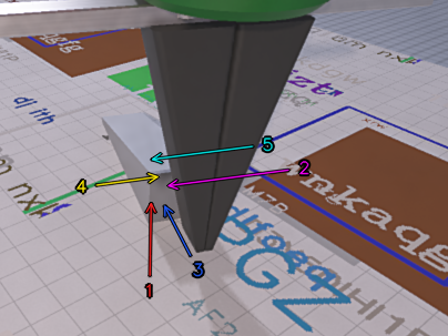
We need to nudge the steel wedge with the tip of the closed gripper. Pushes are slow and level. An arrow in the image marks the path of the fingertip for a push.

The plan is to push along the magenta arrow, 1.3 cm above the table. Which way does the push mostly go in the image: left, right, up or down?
left

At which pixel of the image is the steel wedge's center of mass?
(152, 160)

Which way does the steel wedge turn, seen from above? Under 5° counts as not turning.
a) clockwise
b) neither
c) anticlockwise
a
